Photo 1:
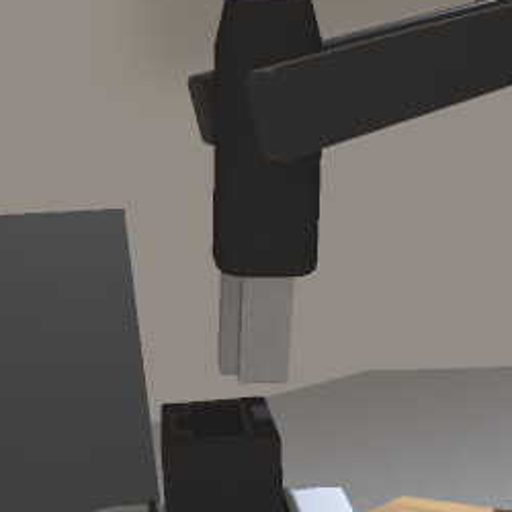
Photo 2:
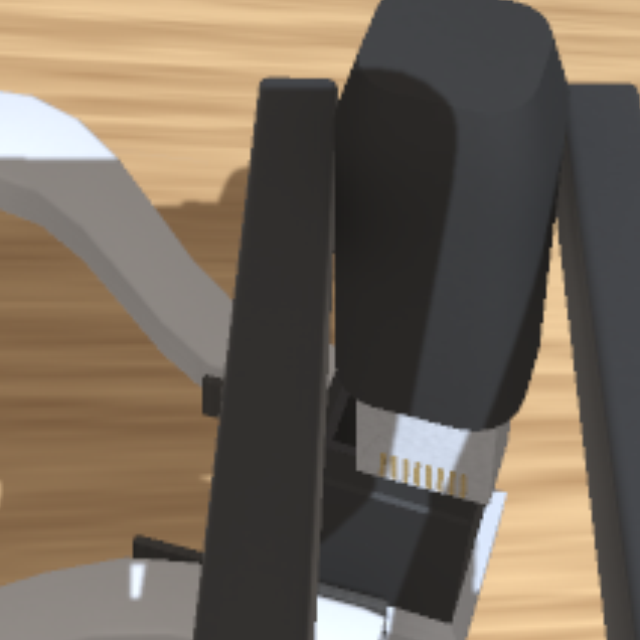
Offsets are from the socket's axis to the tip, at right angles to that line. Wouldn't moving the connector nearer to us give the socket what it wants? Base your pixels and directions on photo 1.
Yes

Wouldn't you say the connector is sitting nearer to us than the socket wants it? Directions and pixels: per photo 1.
No

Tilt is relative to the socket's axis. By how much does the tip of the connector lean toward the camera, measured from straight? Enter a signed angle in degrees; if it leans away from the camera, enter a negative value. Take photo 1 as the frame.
-3°

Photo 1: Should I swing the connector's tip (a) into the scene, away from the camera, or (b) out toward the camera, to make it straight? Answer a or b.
b

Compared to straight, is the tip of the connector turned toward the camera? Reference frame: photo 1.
No

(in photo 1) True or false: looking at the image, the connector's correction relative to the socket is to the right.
False

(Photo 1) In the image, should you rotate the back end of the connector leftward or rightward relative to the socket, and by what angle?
Leftward, 5°

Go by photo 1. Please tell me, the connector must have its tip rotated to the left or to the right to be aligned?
To the right.

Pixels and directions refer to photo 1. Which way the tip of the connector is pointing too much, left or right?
It points too much to the left.
